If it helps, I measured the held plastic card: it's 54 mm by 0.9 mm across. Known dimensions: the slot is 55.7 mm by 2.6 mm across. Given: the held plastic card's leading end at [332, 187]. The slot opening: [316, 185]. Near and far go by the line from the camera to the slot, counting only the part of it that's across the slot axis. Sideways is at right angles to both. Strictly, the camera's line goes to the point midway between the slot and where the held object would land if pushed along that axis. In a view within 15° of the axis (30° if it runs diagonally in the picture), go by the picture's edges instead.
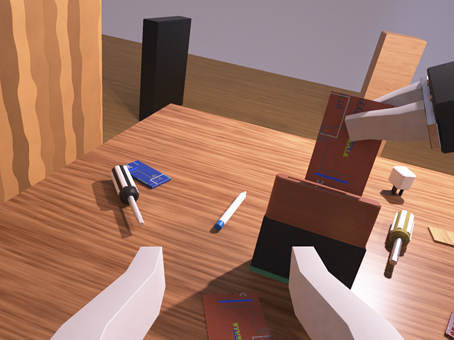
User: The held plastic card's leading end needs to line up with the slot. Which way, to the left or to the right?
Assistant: left
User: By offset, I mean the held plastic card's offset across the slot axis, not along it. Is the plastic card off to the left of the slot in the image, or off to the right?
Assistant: It's off to the right.
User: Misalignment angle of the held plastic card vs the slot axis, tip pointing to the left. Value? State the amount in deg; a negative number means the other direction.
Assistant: -0.2
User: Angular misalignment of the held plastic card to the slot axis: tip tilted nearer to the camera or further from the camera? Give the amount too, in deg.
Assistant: nearer, 0.4°
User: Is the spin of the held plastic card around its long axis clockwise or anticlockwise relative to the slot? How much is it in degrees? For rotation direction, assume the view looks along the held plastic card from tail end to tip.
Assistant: clockwise, 2.2°
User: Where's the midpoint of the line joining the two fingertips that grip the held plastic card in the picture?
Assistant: [349, 124]
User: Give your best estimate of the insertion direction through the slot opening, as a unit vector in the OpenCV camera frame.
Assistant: [-0.20, 0.92, 0.33]
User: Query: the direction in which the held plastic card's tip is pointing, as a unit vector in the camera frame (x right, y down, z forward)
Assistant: [-0.20, 0.92, 0.33]
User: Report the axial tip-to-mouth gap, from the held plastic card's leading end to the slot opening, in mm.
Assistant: 1.6 mm
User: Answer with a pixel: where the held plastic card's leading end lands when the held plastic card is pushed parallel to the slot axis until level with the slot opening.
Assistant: [331, 189]
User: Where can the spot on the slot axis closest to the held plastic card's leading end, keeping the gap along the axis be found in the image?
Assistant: [316, 183]
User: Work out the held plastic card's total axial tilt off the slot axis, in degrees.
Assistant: 0.4°
